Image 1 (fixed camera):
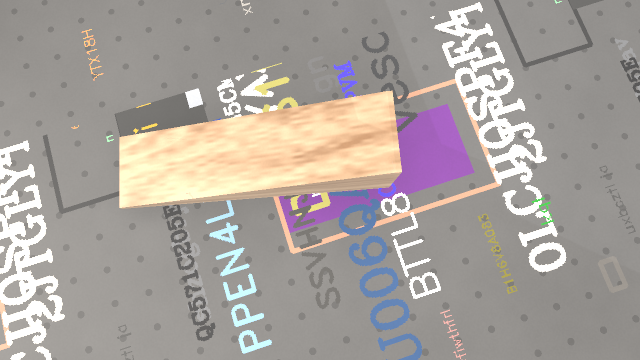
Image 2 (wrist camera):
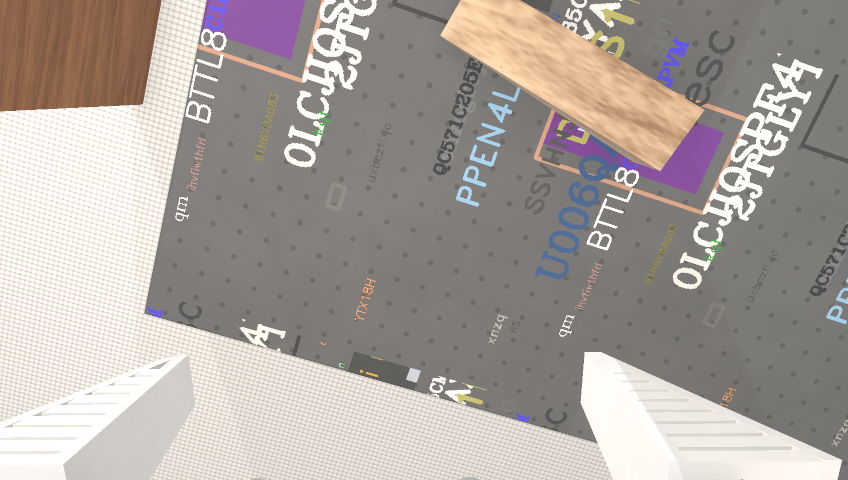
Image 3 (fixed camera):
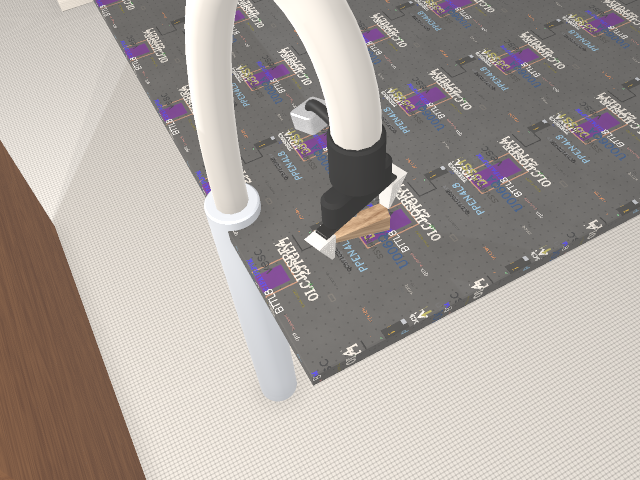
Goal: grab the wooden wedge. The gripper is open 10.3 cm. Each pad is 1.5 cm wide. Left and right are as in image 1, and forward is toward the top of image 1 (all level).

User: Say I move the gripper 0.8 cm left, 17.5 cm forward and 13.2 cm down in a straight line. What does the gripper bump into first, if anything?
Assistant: Nothing
